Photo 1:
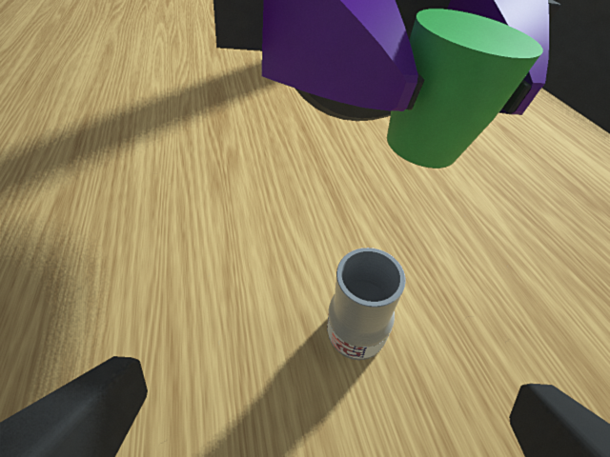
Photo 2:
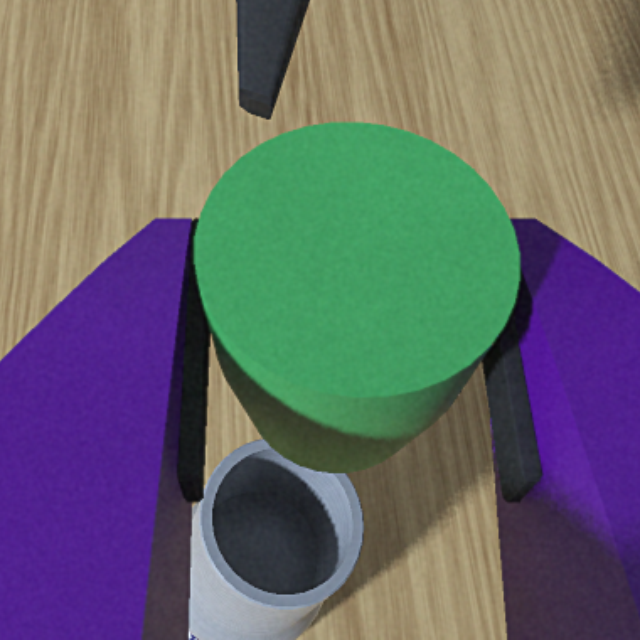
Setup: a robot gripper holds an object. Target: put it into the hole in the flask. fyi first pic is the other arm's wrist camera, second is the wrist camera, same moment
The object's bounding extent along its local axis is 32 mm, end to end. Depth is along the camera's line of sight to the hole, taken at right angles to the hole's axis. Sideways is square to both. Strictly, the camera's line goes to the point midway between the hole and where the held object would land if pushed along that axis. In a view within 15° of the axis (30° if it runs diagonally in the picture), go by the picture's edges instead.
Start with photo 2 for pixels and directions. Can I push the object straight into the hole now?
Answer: Not yet. Swing the object's top 10 deg right, pivoting on its leading end. Move the object 7.5 mm right and 2.6 mm toward the top of the picture. Then guide it straight in.
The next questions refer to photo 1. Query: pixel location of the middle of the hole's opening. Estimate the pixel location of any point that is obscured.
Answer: (370, 275)
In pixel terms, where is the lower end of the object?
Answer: (421, 145)
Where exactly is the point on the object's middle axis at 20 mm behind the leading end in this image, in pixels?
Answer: (453, 81)
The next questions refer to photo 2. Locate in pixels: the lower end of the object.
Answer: (333, 384)
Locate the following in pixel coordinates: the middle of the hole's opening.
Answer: (283, 518)
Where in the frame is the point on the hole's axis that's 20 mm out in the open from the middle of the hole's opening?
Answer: (304, 488)
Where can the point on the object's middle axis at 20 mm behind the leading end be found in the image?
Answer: (346, 306)
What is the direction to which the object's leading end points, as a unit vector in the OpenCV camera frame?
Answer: [0.00, 0.55, 0.84]
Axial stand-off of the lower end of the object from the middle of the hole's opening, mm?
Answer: 72.2 mm
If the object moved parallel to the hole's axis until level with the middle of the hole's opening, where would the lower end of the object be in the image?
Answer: (245, 530)
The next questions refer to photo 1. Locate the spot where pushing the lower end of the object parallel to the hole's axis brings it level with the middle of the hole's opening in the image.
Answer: (383, 267)
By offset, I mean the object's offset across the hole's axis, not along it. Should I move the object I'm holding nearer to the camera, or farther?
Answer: I should move it nearer.
